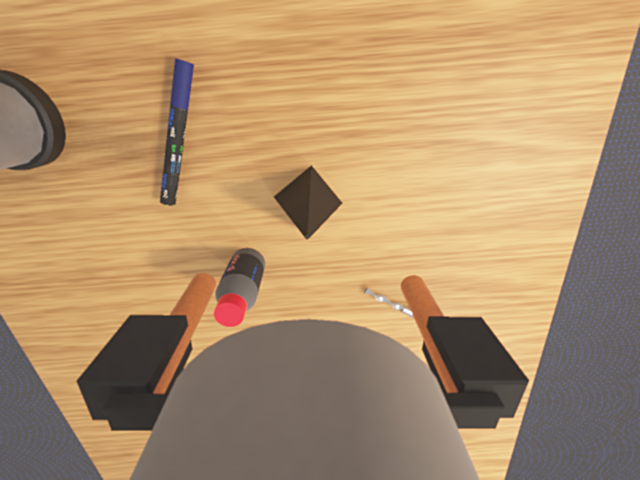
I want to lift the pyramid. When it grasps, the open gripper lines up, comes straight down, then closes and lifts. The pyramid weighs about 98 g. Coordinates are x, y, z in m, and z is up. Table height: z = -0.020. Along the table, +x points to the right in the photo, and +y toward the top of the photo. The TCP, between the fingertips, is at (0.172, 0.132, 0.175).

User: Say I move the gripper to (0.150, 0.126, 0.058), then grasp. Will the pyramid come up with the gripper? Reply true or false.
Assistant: false
